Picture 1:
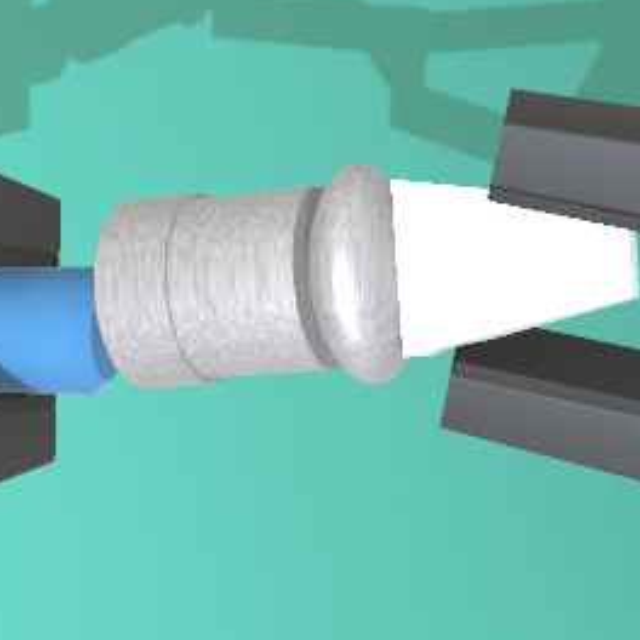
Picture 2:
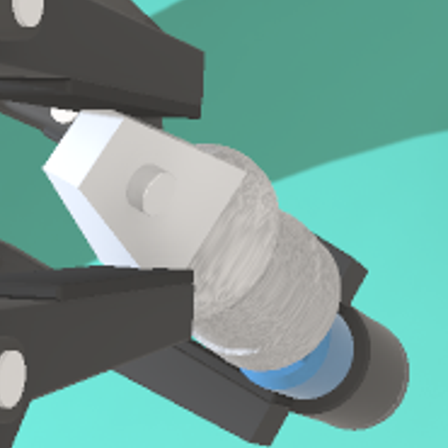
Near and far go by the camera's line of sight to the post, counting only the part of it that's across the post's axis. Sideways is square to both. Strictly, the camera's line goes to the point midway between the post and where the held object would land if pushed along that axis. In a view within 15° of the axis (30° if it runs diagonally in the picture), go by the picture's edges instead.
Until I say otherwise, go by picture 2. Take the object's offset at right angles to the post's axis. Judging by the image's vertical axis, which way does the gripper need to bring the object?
Down
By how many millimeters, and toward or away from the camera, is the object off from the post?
2.1 mm away from the camera.
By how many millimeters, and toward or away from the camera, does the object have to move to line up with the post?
2.1 mm toward the camera.
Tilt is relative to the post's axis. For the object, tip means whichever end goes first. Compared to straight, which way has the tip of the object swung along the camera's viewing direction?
Toward the camera
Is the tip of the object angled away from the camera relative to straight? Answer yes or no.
no
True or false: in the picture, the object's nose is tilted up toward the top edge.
False
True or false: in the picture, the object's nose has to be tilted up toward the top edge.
True
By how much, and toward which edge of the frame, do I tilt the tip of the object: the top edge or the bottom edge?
5.1° toward the top edge
